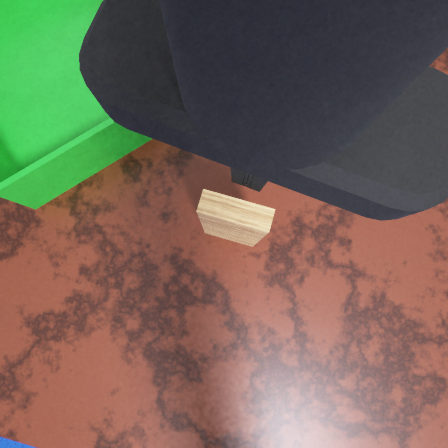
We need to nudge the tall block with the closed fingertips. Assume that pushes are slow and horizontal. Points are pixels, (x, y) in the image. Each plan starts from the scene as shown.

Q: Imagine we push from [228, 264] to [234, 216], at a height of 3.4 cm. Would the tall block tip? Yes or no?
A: Yes

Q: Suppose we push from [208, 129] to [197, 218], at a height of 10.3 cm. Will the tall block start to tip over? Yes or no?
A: Yes
